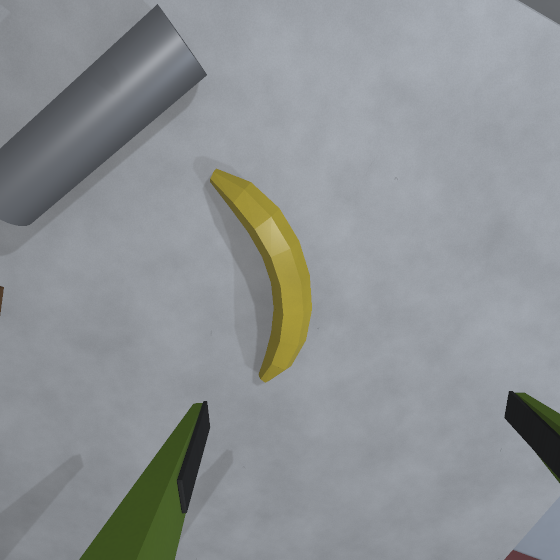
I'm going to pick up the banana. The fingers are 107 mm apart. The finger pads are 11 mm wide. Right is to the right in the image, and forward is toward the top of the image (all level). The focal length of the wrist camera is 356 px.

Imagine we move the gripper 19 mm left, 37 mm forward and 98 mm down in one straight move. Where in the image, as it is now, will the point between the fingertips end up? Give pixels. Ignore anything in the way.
[293, 250]

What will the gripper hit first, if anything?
Nothing
